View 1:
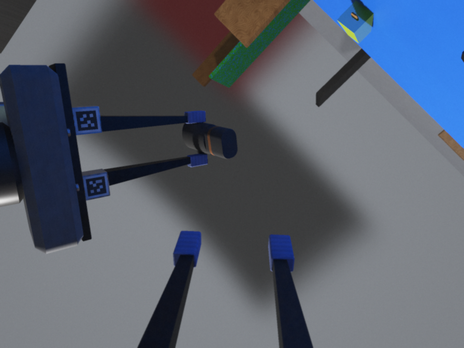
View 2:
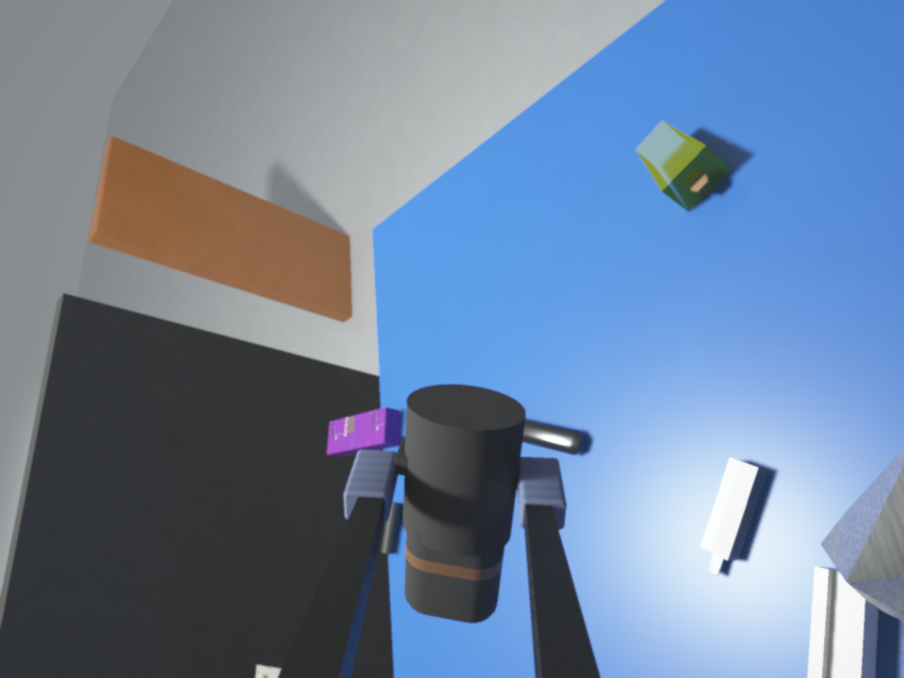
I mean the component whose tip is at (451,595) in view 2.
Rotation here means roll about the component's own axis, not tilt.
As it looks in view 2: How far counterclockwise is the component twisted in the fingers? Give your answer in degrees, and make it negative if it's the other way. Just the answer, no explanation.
-8
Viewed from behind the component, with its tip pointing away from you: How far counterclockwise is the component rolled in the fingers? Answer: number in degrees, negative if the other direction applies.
-8
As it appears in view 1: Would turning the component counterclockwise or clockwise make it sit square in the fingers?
clockwise
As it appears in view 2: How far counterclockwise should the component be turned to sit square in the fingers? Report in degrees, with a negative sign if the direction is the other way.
8
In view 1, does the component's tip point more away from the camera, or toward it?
toward
